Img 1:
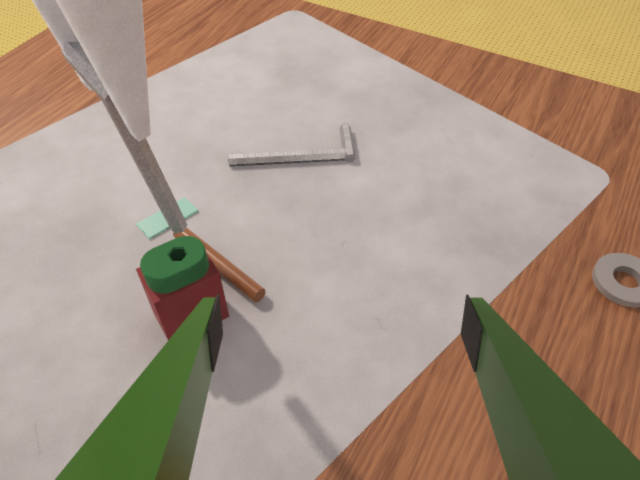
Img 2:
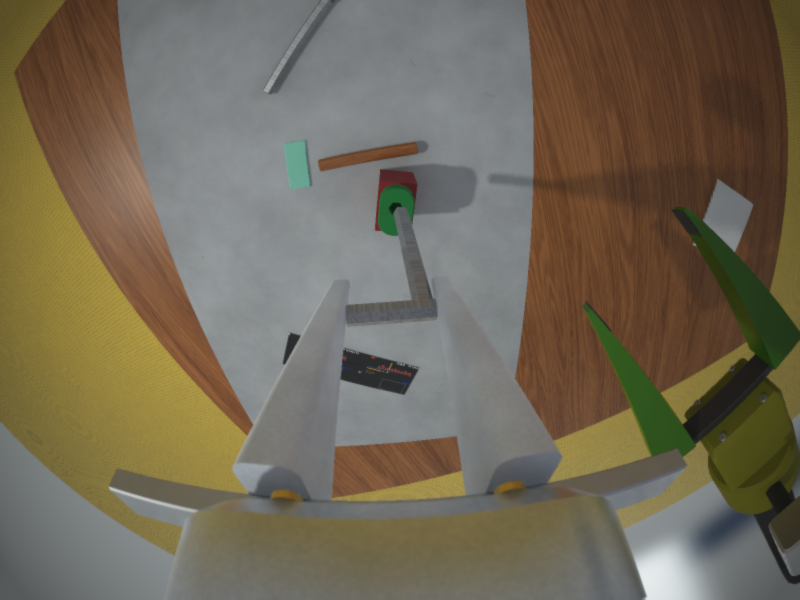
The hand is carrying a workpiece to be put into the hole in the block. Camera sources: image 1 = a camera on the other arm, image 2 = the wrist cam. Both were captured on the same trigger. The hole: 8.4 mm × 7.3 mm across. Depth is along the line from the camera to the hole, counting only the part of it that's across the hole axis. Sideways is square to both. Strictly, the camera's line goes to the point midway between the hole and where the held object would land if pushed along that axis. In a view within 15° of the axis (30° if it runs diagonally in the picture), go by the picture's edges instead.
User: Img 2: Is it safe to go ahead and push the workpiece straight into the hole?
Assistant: Not yet. Swing the workpiece's tail end 3° to the left and 9° toward the viewer, pivoting on its leading end. Twist it 7° clockwise, as seen from its tail end. Move the workpiece 2.4 mm to the left and 3.3 mm away from the viewer. Then push it straight in.
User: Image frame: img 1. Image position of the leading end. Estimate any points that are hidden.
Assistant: x=179, y=226
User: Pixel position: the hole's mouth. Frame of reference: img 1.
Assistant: x=177, y=253
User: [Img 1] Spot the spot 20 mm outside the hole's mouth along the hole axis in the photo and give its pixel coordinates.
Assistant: x=169, y=225
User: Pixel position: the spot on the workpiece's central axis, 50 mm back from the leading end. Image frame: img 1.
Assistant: x=141, y=152
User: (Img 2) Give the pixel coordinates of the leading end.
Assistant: x=400, y=212
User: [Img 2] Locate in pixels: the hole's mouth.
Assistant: x=396, y=208
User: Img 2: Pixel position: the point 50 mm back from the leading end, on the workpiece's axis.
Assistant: x=413, y=263
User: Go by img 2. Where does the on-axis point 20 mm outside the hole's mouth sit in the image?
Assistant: x=397, y=219
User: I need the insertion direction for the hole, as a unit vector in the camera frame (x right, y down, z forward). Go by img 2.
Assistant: [-0.04, -0.53, 0.85]
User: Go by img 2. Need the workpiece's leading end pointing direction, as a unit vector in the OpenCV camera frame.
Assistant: [-0.11, -0.64, 0.76]
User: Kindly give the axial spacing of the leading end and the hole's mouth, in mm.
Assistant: 18.3 mm
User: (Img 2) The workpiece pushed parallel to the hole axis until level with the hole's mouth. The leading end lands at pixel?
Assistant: x=399, y=203
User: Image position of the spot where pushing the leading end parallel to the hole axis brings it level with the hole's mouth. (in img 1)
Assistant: x=186, y=252
